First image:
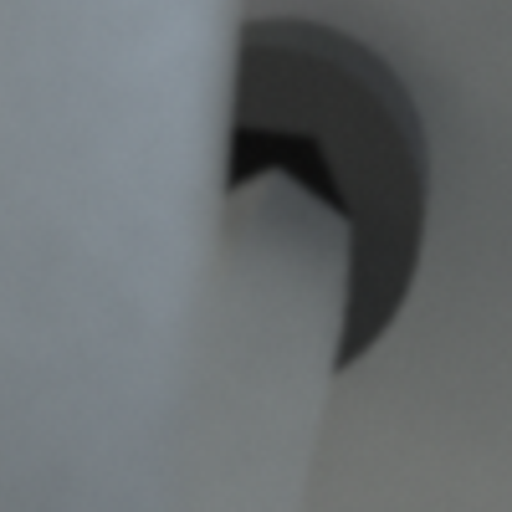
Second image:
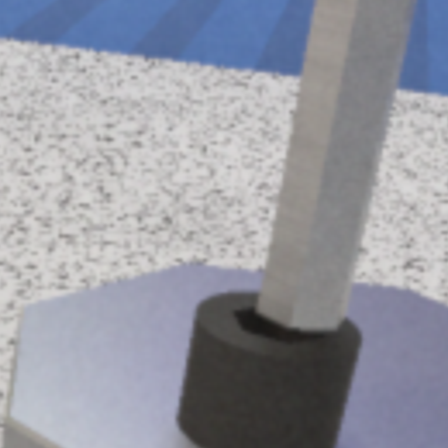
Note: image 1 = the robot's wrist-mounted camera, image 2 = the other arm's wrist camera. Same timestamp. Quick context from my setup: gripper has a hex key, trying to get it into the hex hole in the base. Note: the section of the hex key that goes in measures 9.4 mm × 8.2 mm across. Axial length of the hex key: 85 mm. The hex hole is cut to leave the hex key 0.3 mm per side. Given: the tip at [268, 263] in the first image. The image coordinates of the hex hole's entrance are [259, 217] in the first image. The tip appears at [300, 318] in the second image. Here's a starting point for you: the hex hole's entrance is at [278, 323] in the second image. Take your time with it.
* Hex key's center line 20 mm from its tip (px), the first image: [229, 357]
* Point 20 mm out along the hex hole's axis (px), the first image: [214, 310]
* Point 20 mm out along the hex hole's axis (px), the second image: [319, 129]
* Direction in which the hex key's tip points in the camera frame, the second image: [-0.10, 0.86, 0.50]
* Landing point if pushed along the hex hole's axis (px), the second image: [297, 329]
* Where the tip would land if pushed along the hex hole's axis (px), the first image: [271, 258]

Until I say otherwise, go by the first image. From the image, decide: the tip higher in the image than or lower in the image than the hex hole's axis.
Lower

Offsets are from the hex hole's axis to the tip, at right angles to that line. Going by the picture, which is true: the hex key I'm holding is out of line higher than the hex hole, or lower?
lower

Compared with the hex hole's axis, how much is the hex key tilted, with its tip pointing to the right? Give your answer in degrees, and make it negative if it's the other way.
-1

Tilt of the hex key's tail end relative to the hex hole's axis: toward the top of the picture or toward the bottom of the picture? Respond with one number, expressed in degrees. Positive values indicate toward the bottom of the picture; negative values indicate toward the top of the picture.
-1

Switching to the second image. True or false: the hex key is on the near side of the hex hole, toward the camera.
True
